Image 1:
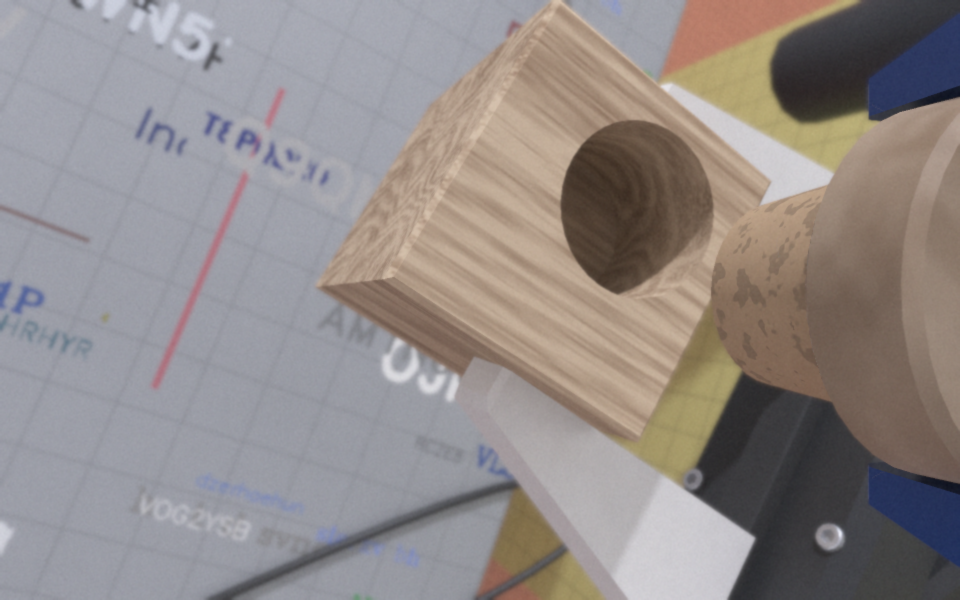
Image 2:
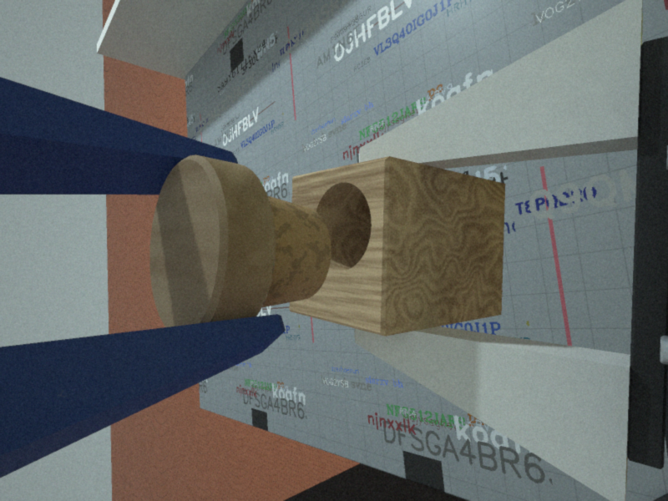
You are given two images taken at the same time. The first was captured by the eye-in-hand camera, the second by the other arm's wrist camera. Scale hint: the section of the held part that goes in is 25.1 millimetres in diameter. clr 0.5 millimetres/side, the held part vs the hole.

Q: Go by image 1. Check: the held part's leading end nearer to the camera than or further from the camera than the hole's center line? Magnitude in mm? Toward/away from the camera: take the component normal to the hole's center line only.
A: Further, 4.2 mm
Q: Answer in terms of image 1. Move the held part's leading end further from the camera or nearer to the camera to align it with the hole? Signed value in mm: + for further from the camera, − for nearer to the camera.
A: -4.2
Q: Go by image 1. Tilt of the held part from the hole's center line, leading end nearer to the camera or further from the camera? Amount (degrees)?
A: Nearer, 3°
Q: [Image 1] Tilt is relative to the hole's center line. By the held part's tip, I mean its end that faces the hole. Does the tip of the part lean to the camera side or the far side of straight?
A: It leans to the camera side, by 3°.
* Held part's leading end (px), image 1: (782, 293)
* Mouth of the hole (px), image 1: (640, 209)
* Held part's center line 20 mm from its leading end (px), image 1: (948, 291)
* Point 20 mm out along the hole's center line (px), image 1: (734, 190)
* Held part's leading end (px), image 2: (300, 253)
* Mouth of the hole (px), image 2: (340, 226)
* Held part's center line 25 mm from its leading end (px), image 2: (198, 248)
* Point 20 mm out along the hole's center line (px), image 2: (282, 223)
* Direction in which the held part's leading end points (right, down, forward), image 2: [0.74, 0.04, 0.67]
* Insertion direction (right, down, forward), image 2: [0.77, 0.01, 0.64]
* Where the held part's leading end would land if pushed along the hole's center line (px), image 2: (366, 253)
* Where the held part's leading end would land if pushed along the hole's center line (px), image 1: (672, 295)
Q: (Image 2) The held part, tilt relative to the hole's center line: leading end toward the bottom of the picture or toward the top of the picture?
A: Down
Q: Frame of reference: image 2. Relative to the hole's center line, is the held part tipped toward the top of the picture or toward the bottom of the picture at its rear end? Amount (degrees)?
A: Up, 2°
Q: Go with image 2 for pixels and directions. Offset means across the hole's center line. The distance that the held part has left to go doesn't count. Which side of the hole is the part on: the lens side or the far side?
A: the lens side
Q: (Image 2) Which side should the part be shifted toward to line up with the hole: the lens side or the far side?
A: the far side
